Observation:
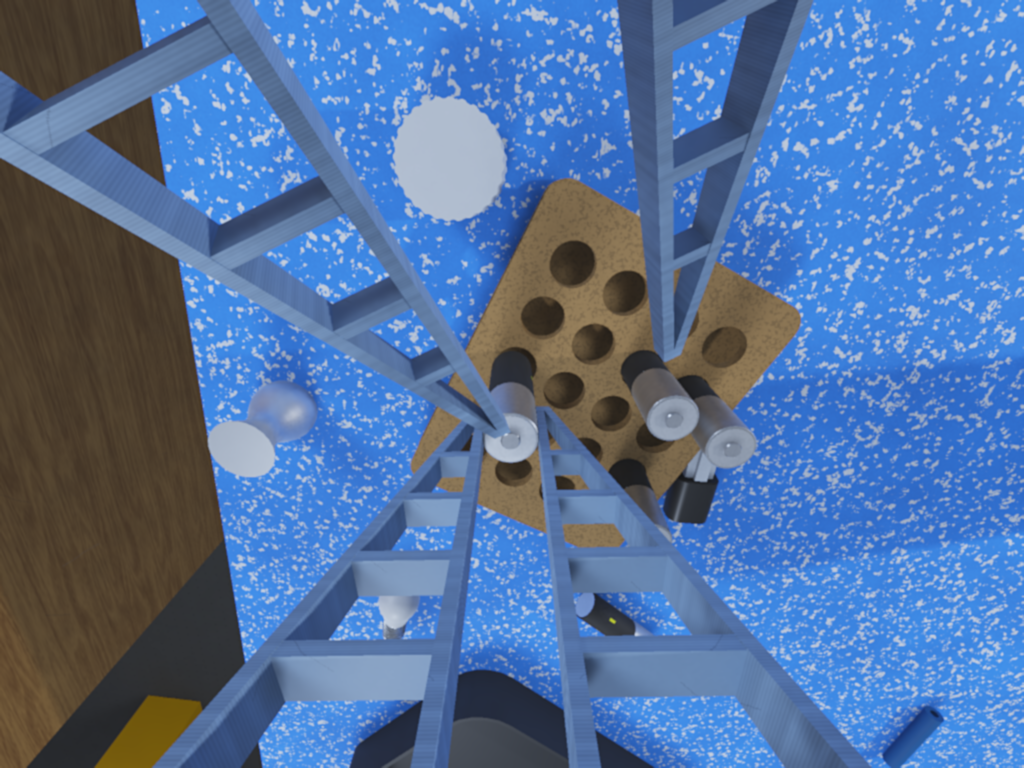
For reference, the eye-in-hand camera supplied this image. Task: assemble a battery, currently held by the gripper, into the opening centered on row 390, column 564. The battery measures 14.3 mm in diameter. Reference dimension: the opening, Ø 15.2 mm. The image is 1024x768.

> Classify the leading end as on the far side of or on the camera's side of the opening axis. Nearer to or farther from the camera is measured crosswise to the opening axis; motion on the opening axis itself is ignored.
camera's side

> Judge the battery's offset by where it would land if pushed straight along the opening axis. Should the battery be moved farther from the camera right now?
Yes

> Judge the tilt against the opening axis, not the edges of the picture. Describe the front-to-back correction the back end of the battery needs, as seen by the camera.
Leaning away from the camera

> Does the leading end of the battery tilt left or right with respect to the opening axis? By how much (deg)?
left, 2 degrees

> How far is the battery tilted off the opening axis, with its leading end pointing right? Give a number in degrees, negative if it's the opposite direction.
-2

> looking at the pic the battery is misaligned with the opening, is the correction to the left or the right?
to the right

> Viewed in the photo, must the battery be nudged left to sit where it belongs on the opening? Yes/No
No

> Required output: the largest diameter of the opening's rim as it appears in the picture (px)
42 px

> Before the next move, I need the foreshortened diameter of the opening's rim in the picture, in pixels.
37 px

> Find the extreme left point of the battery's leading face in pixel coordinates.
(491, 370)

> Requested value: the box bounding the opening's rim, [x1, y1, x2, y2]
[543, 371, 585, 409]

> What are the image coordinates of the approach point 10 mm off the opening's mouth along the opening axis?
(566, 403)

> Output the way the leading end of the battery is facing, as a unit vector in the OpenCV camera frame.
[0.00, -0.38, 0.92]

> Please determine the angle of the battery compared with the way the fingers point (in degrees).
0 degrees

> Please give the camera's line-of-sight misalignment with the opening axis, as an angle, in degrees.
25 degrees

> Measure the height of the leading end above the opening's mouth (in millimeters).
0 mm

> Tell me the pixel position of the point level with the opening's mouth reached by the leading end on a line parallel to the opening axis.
(511, 369)

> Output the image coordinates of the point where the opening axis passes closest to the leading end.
(564, 391)
